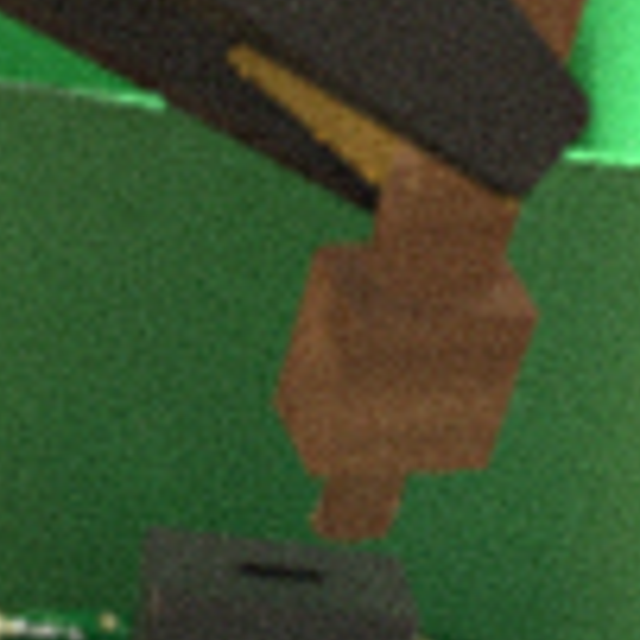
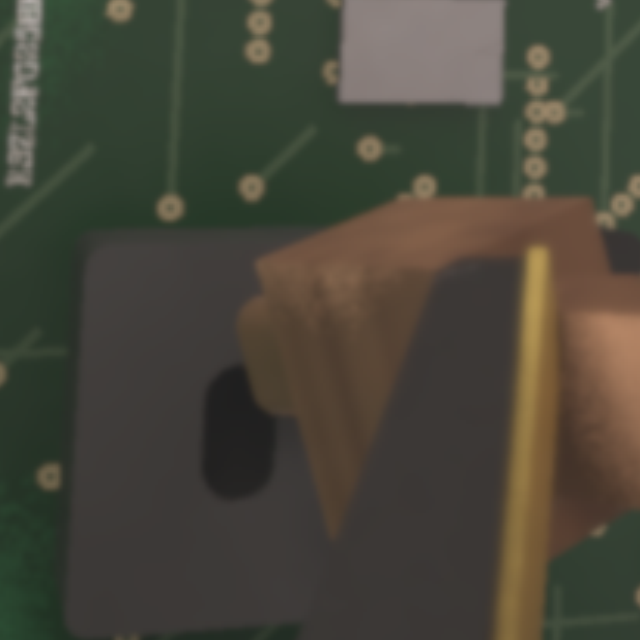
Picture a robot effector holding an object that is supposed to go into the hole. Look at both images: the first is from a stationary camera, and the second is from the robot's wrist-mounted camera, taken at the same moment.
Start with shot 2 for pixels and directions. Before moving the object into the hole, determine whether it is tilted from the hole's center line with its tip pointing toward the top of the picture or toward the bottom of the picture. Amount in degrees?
down, 3°
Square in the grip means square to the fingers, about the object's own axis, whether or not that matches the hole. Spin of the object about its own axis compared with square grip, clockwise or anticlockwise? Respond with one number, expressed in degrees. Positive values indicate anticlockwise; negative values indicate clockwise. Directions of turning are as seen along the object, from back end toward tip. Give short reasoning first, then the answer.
Across its tip, its midline runs from (252, 298) to (282, 409)
Square in the fingers, that would run from (269, 293) to (264, 414)
So it's rolled about 20° anticlockwise
So: +20
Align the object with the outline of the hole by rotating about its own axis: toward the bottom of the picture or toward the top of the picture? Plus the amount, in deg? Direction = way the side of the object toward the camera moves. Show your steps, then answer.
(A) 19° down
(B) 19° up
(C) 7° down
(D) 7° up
Across its tip, its midline runs from (252, 298) to (282, 409)
Matched to the hole, that would run from (268, 293) to (265, 414)
So it's rolled about 19° toward the bottom of the picture
So: B
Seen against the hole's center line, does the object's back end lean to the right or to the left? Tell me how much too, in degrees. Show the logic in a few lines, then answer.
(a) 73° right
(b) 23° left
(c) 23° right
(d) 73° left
Tip at (267, 353)
20 mm back along its center line: (505, 377)
If it were straight, that would be at (338, 415)
The difference has a component of 174.6 px to the right
At about 22.71 px/mm, that's 174.6 / 22.71 = 7.7 mm
Its back end leans asin(7.7 / 20) = 23° that way, so its tip points to the left
So: c
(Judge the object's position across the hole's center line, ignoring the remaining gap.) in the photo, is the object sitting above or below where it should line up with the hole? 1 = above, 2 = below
1
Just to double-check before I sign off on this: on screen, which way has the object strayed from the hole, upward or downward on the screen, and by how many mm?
Upward, 4.6 mm
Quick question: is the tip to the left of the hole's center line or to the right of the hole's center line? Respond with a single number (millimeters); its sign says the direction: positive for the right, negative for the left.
+0.7
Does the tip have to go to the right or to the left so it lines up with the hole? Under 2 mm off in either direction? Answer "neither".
neither
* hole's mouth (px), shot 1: (279, 572)
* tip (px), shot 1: (350, 529)
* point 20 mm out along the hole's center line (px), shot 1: (320, 318)
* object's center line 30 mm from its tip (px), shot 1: (449, 207)
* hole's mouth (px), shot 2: (239, 433)
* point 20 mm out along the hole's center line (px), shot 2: (302, 508)
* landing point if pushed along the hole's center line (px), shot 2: (255, 343)
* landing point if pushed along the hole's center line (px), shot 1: (341, 581)
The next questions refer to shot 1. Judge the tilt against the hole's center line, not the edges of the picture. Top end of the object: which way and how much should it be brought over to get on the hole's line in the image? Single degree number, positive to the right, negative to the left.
-6°
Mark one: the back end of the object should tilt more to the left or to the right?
left
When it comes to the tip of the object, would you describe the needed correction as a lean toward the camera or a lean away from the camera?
Toward
